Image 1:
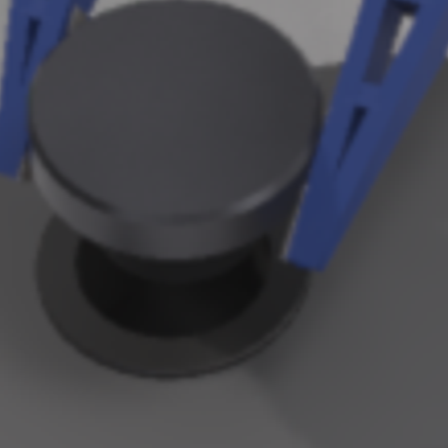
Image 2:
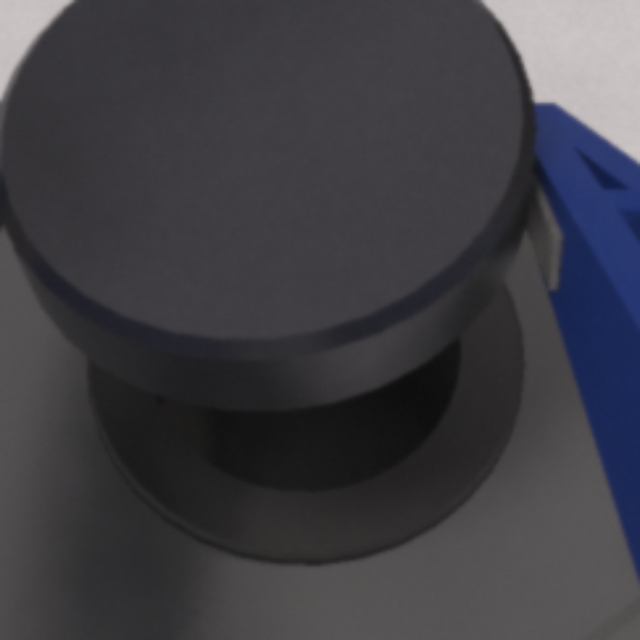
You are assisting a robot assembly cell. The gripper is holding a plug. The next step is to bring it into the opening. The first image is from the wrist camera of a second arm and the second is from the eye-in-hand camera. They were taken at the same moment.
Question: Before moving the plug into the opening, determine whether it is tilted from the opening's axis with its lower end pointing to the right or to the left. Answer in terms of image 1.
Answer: left

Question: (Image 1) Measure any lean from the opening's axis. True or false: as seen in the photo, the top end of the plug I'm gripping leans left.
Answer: False

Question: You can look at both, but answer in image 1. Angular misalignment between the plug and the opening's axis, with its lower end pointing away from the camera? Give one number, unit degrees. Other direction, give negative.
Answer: 1

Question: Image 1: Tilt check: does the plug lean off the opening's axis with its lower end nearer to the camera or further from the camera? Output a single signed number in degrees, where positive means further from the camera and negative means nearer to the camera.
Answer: 1

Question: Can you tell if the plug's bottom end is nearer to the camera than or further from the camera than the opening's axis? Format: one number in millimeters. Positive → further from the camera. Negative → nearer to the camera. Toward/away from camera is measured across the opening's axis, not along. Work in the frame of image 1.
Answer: -0.4

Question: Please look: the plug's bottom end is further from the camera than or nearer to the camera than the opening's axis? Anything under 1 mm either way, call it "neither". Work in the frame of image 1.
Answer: neither
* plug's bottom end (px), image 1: [177, 212]
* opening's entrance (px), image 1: [173, 257]
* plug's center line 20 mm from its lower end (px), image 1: [174, 122]
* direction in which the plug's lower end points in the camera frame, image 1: [0.02, 0.64, 0.77]
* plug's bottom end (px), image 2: [285, 285]
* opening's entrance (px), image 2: [303, 343]
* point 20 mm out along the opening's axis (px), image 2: [298, 221]
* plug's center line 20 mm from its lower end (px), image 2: [264, 145]
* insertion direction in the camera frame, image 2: [0.05, 0.62, 0.78]
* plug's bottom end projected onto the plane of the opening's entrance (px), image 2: [289, 347]
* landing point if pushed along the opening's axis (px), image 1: [182, 258]
